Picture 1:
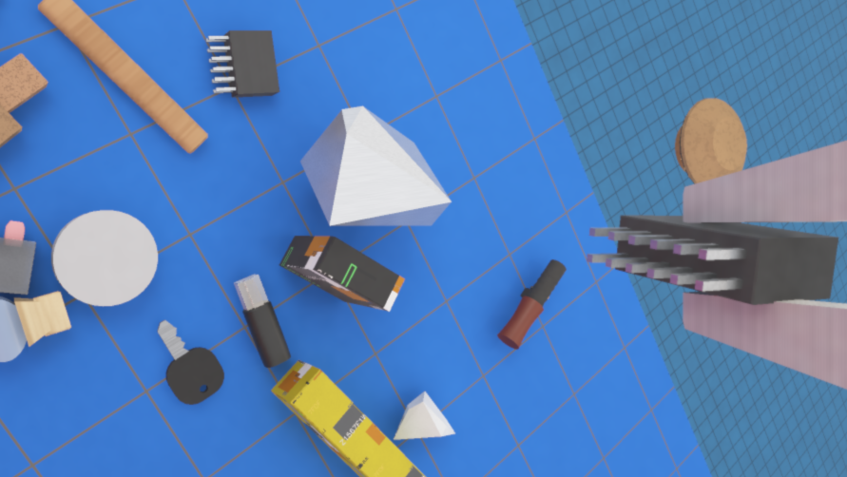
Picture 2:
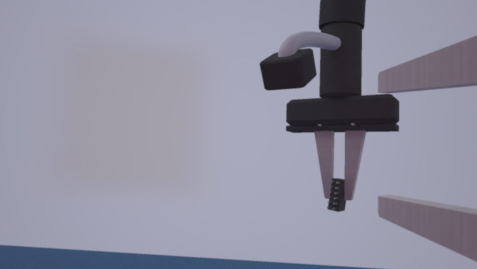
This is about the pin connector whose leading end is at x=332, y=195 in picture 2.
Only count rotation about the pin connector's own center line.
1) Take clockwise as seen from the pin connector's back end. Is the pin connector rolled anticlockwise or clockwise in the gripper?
Anticlockwise

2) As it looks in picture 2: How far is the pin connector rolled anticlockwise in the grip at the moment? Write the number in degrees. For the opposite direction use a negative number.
-8

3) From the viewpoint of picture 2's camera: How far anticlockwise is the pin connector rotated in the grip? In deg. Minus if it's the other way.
-8
